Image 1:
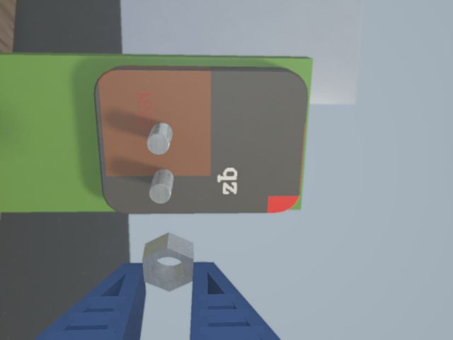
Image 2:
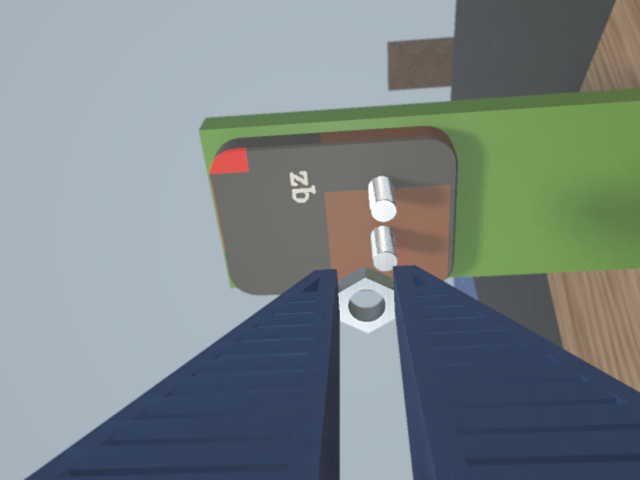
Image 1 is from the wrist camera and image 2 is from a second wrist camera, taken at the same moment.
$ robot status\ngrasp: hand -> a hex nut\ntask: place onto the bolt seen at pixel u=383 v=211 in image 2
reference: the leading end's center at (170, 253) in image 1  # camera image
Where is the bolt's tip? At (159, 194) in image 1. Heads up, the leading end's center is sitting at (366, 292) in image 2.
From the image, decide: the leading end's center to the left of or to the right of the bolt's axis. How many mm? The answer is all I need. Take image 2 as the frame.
left, 5.0 mm

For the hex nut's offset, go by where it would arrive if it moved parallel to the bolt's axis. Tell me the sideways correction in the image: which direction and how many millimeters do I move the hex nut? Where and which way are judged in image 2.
Right, 5.0 mm

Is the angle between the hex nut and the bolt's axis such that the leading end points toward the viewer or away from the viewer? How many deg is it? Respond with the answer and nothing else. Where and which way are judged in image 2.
away, 9°
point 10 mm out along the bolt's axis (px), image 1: (155, 209)
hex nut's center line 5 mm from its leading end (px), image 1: (168, 270)
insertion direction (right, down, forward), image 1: [-0.05, -0.33, 0.94]
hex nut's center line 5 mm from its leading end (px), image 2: (366, 305)
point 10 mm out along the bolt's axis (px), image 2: (386, 234)
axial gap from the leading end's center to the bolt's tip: 30.0 mm
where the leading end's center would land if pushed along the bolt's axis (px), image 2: (361, 211)
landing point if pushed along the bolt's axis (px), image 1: (178, 195)
